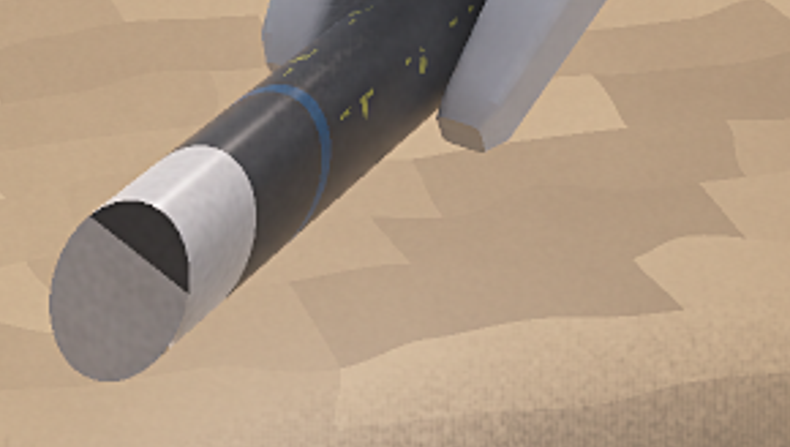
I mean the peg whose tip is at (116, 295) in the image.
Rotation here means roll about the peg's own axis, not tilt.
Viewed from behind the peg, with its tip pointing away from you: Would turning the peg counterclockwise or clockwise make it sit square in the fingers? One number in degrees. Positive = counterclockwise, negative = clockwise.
-18

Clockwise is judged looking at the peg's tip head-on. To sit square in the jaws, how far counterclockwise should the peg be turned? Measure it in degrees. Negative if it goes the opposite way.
18
